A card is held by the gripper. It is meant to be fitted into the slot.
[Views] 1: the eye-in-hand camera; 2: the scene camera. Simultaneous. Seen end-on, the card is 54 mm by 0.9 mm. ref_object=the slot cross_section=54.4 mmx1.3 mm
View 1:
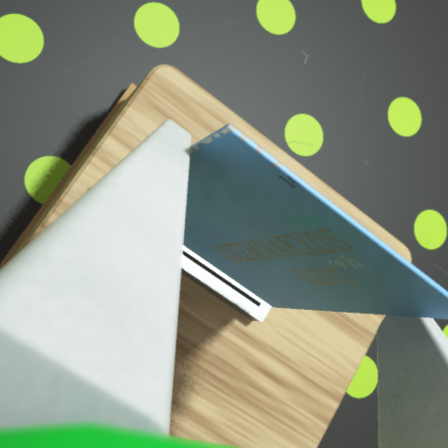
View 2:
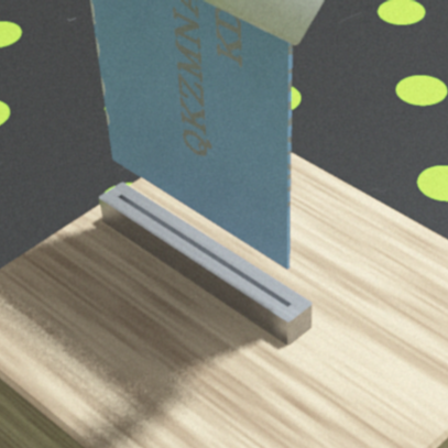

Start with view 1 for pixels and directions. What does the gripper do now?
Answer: It's lined up and straight, so push it straight in.
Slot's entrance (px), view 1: (185, 253)
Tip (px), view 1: (196, 252)
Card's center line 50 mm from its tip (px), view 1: (271, 242)
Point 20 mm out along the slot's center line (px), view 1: (207, 250)
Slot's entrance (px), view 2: (200, 247)
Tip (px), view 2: (196, 211)
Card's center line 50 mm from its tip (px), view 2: (181, 1)
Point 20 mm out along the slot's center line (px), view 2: (194, 176)
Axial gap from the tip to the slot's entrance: 10.6 mm
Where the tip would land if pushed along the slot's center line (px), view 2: (199, 248)
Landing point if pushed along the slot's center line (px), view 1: (184, 254)

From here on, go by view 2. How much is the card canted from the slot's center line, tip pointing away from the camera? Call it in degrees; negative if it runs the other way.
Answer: 0
